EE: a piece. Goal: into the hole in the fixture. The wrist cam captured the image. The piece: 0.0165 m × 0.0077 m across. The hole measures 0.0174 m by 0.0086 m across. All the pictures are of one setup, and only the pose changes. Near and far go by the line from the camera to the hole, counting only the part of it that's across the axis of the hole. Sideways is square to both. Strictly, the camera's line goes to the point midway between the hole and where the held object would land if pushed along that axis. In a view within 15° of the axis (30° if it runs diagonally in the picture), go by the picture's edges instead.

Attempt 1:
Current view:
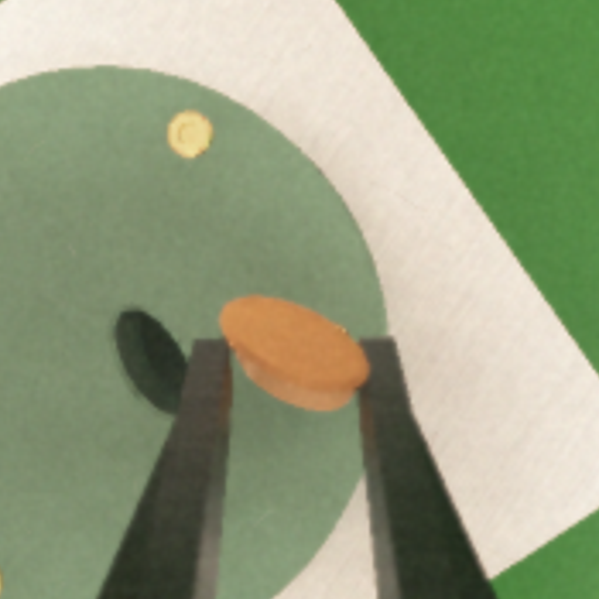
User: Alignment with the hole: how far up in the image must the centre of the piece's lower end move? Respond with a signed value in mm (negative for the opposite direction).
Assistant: 1

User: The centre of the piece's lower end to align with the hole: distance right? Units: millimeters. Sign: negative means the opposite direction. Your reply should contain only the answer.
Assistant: -21

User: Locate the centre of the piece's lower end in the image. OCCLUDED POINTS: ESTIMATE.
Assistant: (294, 374)

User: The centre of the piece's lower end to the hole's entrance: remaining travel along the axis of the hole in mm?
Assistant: 4 mm

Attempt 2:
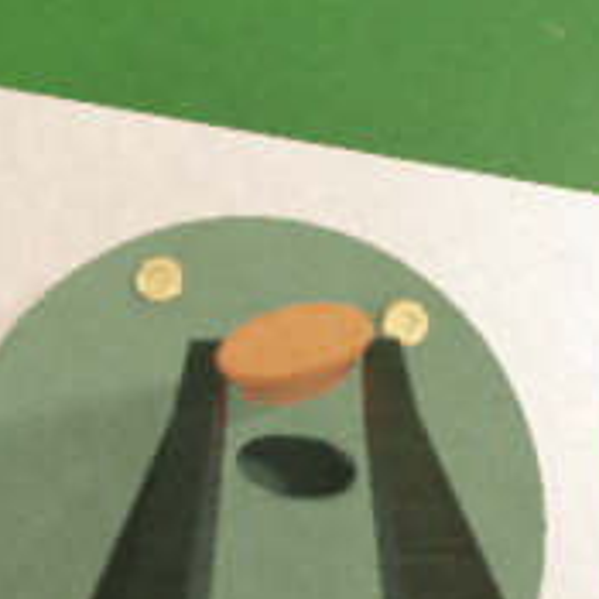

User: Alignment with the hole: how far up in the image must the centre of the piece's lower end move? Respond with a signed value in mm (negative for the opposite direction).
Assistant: -12

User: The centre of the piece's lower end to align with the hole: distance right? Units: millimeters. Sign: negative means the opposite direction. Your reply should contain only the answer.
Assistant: 1

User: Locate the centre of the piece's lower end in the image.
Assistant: (295, 374)

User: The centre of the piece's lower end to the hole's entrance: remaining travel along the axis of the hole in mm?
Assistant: Hard to tell from nearly end-on: about 0 to 11 mm. A look from the side would settle it.

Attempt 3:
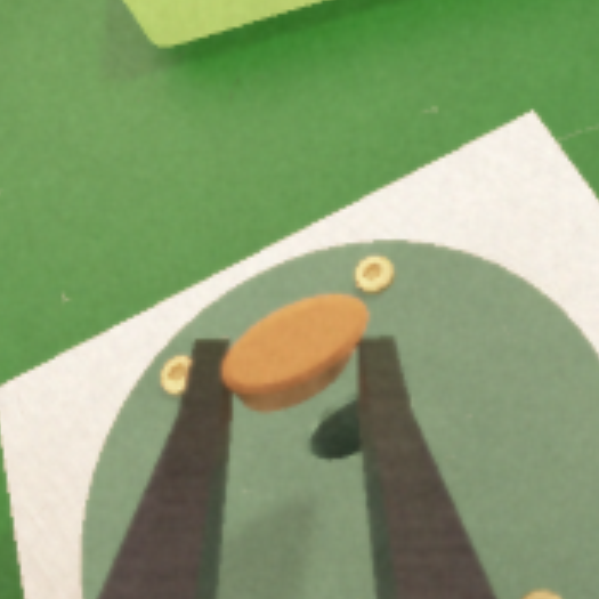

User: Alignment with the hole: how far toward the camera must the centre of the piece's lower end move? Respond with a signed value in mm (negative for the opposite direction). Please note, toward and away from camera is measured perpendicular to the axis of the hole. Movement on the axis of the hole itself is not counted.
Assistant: -1

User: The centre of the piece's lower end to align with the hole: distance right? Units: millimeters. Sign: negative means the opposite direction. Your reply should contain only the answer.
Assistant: 3

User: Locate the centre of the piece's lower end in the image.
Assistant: (295, 374)

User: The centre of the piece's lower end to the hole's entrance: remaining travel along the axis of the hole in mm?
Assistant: 21 mm

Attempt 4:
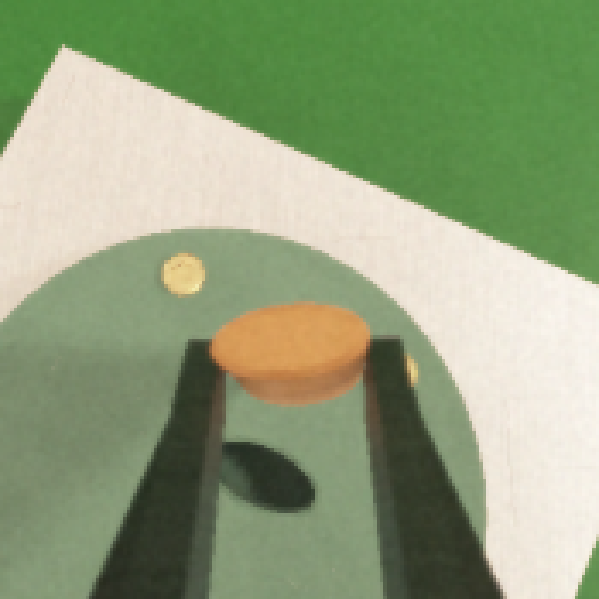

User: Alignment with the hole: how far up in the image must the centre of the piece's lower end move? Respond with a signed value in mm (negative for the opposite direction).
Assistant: -14

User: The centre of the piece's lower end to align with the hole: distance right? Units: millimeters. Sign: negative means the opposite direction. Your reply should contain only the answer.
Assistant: -6

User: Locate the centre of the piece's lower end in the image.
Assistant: (302, 376)

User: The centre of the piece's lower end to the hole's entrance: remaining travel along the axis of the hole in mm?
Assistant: Hard to tell from nearly end-on: about 4 to 22 mm. A look from the side would settle it.

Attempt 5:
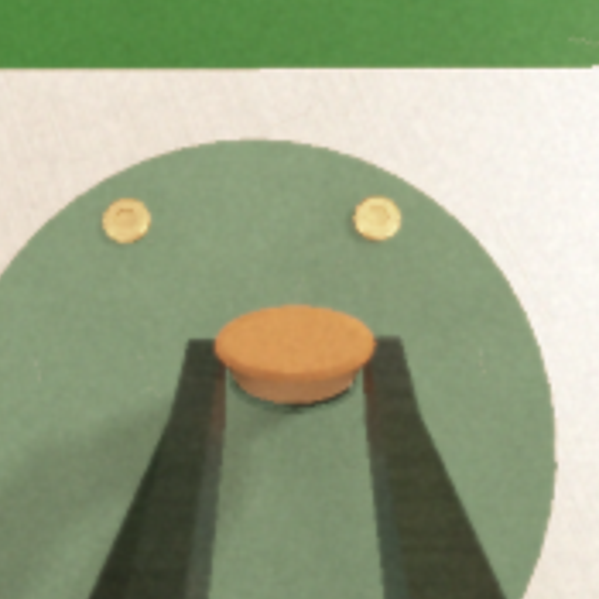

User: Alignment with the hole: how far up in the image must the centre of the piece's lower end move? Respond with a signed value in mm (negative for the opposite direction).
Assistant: 0

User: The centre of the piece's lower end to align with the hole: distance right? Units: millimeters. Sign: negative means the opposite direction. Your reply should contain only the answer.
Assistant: 0

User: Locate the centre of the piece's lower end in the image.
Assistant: (295, 374)

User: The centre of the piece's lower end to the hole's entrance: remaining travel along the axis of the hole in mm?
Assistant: Hard to tell from nearly end-on: about 0 to 7 mm. A look from the side would settle it.

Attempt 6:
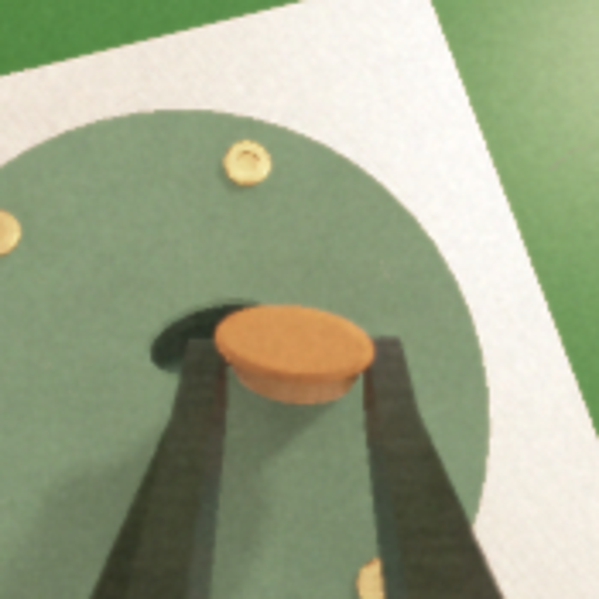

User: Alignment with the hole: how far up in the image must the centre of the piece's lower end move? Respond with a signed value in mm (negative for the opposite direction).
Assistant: 5

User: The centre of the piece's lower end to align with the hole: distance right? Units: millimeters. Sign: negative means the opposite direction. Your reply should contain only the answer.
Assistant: -12

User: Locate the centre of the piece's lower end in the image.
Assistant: (294, 374)

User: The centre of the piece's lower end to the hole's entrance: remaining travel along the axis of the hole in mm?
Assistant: Hard to tell from nearly end-on: about 0 to 3 mm. A look from the side would settle it.

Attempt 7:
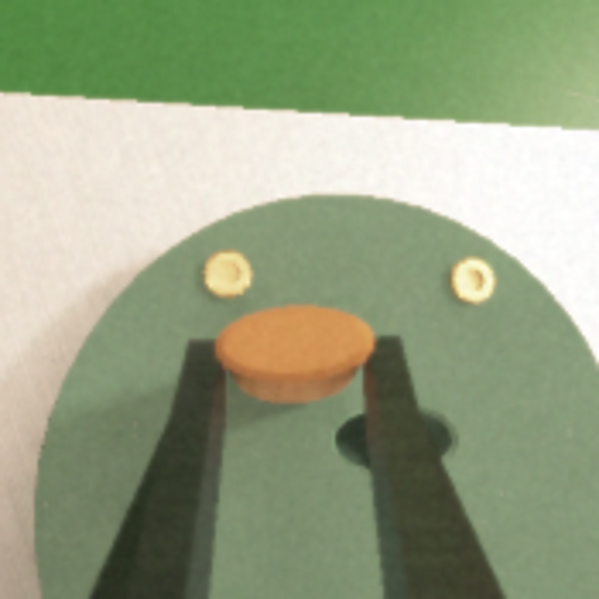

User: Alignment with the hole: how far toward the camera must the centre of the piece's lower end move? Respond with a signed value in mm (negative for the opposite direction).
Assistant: -14

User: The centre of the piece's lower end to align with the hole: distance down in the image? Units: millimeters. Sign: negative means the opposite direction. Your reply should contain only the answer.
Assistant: 10

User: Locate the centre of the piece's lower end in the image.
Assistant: (295, 374)

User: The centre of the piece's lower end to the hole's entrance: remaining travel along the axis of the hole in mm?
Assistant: 2 mm

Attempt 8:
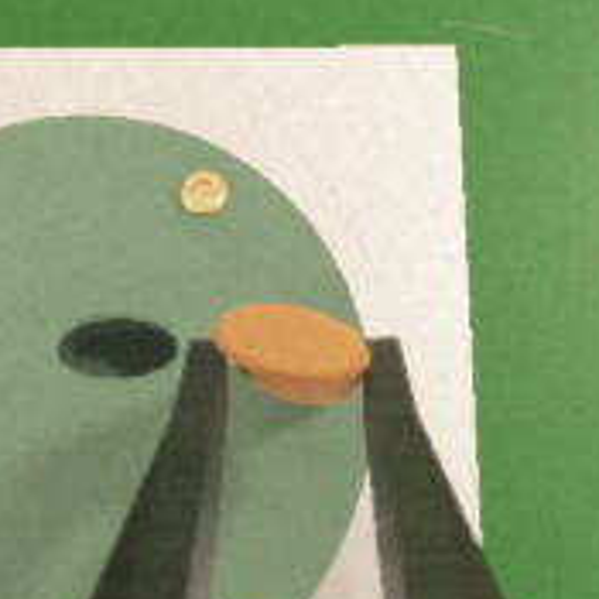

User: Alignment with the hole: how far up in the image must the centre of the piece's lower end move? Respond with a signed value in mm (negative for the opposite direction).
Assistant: 4

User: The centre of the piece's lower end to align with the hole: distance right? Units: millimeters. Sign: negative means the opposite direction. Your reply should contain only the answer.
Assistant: -26

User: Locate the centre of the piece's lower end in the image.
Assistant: (299, 374)

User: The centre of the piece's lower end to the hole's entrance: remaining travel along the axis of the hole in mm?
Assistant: Hard to tell from nearly end-on: about 0 to 8 mm. A look from the side would settle it.
